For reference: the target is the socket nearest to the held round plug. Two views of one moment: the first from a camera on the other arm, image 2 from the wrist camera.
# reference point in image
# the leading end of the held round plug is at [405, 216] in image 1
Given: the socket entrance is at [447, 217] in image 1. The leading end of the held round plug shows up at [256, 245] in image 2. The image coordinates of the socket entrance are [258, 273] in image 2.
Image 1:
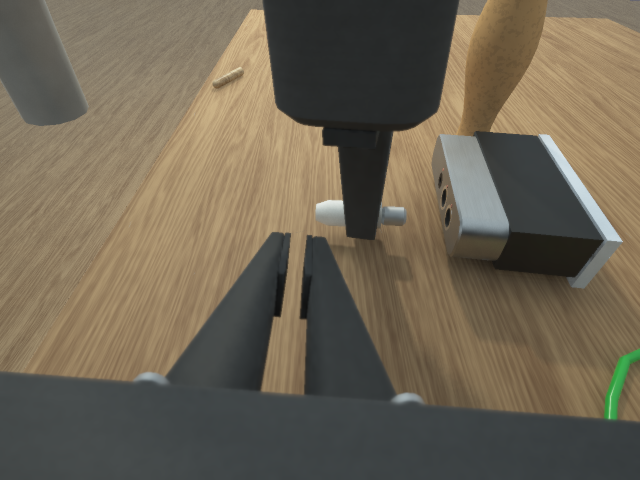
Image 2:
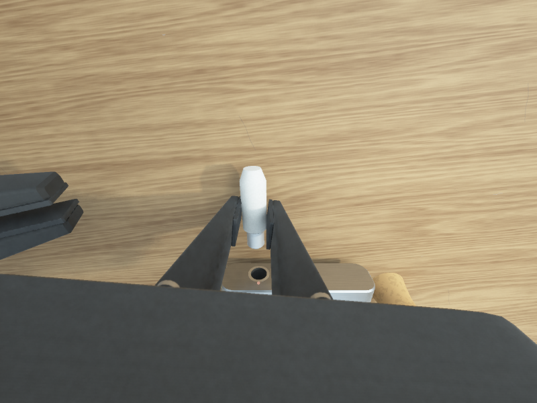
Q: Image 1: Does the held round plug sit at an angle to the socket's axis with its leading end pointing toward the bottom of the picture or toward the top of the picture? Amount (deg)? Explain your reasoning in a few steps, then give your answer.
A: Leading end at [405, 216]
50 mm back along its center line: [318, 212]
If it were straight, that would be at [318, 208]
The difference has a component of 3.8 px toward the bottom of the picture
At about 1.72 px/mm, that's 3.8 / 1.72 = 2.2 mm
Its tail end leans asin(2.2 / 50) = 3° that way, so its leading end points toward the top of the picture
=> up, 3°
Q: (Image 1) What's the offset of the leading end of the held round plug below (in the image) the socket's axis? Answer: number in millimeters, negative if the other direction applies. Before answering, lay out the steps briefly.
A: Leading end at [405, 216], socket at [447, 217]
Gap along the axis ≈ 23.7 mm
Pushed straight in, it lands at [447, 220]
Its miss has a component of 3.1 px toward the bottom of the picture
Scale that way ≈ 1.77 px/mm
Offset = 3.1 / 1.77 = 1.8 mm
=> 1.8
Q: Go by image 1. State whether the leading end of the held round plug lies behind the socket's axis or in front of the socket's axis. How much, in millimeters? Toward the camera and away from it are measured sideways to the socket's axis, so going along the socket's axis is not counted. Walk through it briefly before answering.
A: Image 1: leading end at [405, 216], socket at [447, 217]
Image 2: leading end at [256, 245], socket at [258, 273]
Let g be the gap along the axis, d the offset away from image 1's camera, and s the offset downward in image 1
s ≈ 1.8 mm
In image 1 it looks 22.7 mm out along the axis: 0.97 g + 0.25 d = 22.7
In image 2 it looks -1.6 mm across the axis (right is positive): 0.8 d - 0.6 s = -1.6
Solving: g = 23.6 mm, d = -0.6 mm
=> in front, 0.6 mm
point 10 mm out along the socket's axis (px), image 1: [429, 215]
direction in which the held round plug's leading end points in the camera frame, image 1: [1.00, 0.06, -0.08]
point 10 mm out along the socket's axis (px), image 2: [258, 262]
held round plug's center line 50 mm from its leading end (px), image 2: [252, 170]
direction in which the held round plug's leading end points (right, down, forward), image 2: [0.02, 0.91, 0.42]
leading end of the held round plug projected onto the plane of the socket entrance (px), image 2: [256, 272]
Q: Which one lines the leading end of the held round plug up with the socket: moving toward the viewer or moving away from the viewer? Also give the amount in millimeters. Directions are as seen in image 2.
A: toward, 1.0 mm
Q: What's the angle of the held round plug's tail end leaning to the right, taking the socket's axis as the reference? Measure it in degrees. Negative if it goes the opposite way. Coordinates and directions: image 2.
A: -2
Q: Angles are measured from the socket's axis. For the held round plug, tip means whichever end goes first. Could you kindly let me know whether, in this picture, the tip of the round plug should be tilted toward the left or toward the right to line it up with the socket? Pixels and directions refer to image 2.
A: The tip should be tilted toward the left.
